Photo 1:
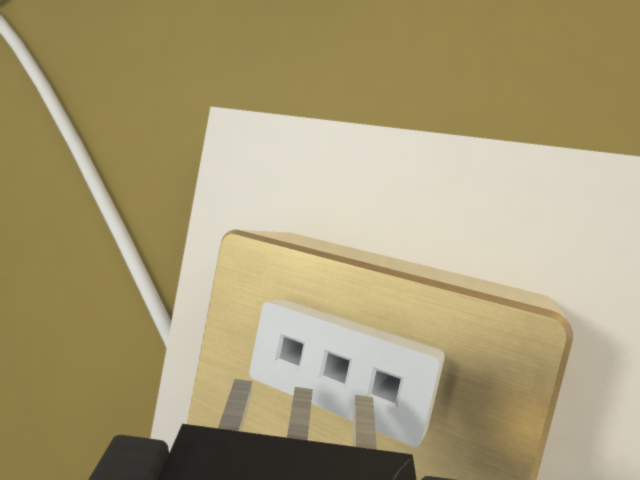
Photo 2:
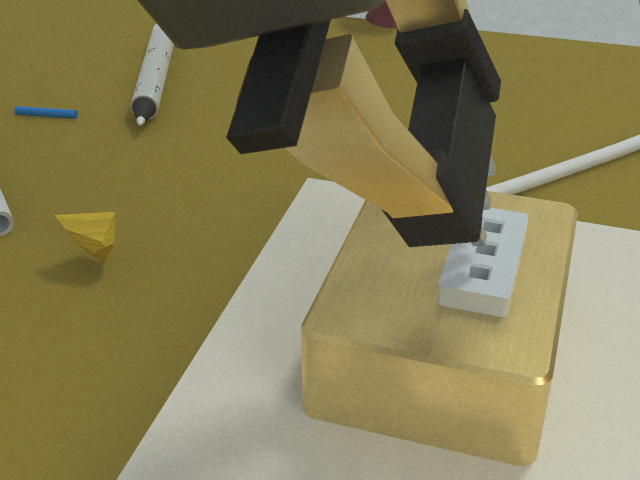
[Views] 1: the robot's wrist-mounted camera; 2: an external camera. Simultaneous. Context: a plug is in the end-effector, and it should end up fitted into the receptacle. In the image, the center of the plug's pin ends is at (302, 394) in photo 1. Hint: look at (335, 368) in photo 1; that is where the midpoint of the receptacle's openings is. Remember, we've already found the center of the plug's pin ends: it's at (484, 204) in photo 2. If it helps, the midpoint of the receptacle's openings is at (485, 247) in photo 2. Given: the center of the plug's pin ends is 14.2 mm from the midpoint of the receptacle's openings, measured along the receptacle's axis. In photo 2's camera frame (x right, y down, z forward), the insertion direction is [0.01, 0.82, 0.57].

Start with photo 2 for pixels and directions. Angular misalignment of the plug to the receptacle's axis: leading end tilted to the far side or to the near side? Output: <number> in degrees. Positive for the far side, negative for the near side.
24

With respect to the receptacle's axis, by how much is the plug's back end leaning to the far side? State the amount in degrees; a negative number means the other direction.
-24

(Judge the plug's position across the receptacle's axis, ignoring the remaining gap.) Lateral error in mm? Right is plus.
-1.7 mm

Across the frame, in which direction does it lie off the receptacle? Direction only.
left

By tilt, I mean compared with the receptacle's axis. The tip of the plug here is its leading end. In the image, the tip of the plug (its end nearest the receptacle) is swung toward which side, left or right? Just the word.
right

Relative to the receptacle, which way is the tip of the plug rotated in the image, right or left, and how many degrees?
Right, 22 degrees

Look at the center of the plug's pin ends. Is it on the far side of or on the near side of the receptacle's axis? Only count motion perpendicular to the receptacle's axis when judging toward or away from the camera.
Far side

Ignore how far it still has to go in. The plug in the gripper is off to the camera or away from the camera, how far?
Away from the camera, 0.8 mm.

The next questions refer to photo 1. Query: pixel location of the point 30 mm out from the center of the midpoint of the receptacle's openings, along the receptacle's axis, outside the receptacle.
(265, 416)

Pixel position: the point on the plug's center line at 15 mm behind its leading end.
(294, 460)

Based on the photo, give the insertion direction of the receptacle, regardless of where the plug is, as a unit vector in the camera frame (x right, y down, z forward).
[0.42, 0.01, 0.91]

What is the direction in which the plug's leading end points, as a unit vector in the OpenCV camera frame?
[0.06, -0.41, 0.91]

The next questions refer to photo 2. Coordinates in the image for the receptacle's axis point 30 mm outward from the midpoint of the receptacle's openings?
(496, 158)

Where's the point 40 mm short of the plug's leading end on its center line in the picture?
(434, 116)

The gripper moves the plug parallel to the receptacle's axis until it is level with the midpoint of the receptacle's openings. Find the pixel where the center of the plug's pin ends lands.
(480, 245)

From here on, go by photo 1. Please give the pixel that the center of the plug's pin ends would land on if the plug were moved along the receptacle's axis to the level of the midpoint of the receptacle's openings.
(330, 375)
